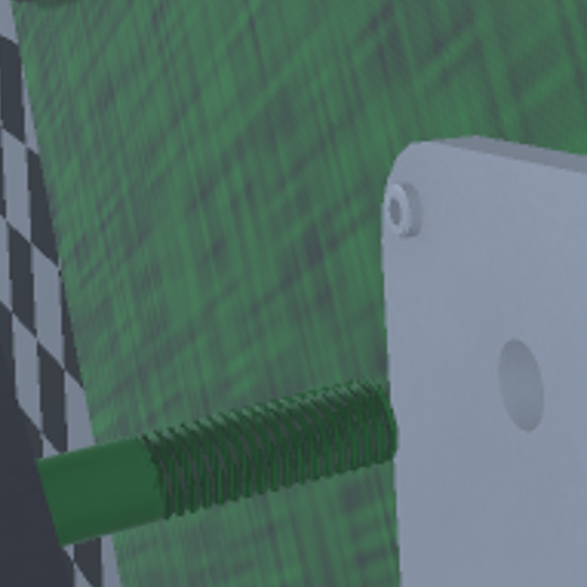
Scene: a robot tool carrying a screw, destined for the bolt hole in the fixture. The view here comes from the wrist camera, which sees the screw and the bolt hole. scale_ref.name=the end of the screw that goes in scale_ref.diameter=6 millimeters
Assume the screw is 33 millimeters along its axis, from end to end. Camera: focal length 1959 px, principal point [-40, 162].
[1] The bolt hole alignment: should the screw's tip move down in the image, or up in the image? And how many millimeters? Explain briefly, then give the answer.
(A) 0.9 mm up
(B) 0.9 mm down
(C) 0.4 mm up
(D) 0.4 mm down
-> Tip at [379, 418], bolt hole at [520, 385]
Gap along the axis ≈ 10.0 mm
Pushed straight in, it lands at [514, 399]
Its miss has a component of 12.9 px down in the image
Scale that way ≈ 14.86 px/mm
Offset = 12.9 / 14.86 = 0.9 mm
Answer: A
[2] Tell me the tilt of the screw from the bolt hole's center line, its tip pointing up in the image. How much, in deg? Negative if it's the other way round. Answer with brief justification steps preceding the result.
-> Tip at [379, 418]
20 mm back along its center line: [100, 490]
If it were straight, that would be at [94, 459]
The difference has a component of 31.1 px down in the image
At about 15.55 px/mm, that's 31.1 / 15.55 = 2.0 mm
Its tail end leans asin(2.0 / 20) = 6° that way, so its tip points up in the image
Answer: 6
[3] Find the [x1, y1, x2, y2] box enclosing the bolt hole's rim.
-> [498, 339, 544, 431]
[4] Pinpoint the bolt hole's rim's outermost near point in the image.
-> [542, 382]
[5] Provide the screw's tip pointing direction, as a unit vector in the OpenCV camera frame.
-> [0.95, -0.20, 0.22]
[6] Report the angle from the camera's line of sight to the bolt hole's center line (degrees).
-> 63
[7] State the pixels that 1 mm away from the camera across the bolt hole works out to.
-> 6.9
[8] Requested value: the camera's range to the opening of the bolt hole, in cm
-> 13.9 cm
